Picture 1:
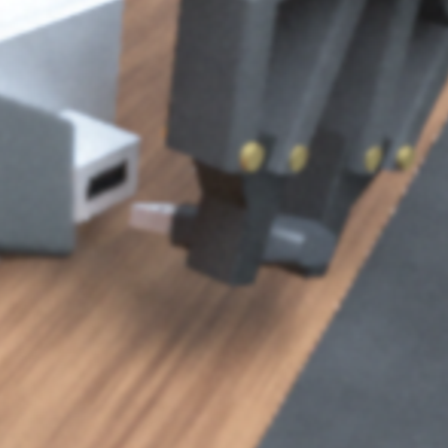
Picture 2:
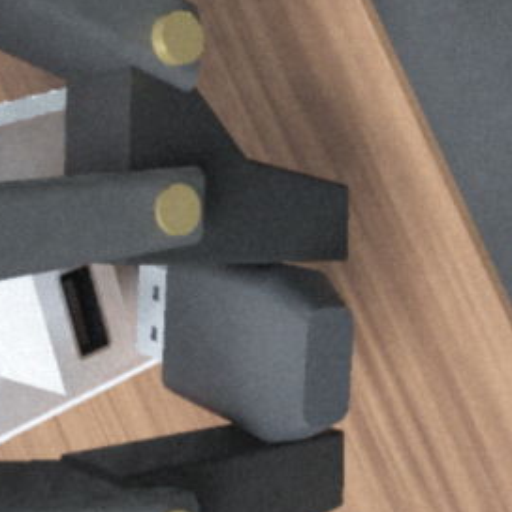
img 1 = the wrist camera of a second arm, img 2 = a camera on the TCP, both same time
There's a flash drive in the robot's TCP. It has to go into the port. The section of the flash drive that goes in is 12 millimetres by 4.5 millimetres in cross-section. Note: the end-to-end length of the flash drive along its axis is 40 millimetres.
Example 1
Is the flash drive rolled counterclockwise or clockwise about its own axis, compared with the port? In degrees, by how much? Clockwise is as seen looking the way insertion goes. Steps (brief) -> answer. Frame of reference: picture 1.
Across its leading end, its midline runs from (146, 225) to (149, 204)
Matched to the port, that would run from (149, 225) to (147, 204)
So it's rolled about 18° clockwise
Final answer: Clockwise, 18°
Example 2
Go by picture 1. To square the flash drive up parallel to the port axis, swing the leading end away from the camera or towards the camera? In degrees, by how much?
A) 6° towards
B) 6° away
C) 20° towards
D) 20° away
A
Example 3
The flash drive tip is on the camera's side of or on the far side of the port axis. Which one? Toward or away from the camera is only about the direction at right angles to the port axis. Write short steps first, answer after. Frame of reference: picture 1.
Picture 1: leading end at (148, 215), port at (106, 180)
Picture 2: leading end at (152, 306), port at (84, 310)
Let g be the gap along the axis, d the offset away from picture 1's camera, and s the offset downward in picture 1
s ≈ 3.3 mm
In picture 1 it looks 10.5 mm out along the axis: 0.83 g + 0.56 d = 10.5
In picture 2 it looks -1.9 mm across the axis (down is positive): -1.0 d + 0.05 s = -1.9
Solving: g = 11.3 mm, d = 2.1 mm
Final answer: Far side
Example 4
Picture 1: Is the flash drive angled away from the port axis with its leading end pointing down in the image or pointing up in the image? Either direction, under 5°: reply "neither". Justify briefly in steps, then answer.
Leading end at (148, 215)
30 mm back along its center line: (271, 240)
If it were straight, that would be at (270, 266)
The difference has a component of 24.2 px up in the image
At about 5.25 px/mm, that's 24.2 / 5.25 = 4.6 mm
Its rear end leans asin(4.6 / 30) = 9° that way, so its leading end points down in the image
Final answer: Down
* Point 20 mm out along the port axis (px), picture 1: (184, 212)
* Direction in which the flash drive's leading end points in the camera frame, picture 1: [-0.69, -0.21, 0.69]
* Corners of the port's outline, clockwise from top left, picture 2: (58, 275), (88, 263), (109, 344), (81, 357)
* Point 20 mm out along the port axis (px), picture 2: (168, 323)
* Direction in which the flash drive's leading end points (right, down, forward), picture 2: [-0.54, -0.08, 0.84]
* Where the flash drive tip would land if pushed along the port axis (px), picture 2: (106, 300)
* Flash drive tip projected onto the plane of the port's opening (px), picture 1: (105, 197)
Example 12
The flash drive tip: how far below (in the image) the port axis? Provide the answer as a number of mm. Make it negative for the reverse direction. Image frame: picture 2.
-1.8
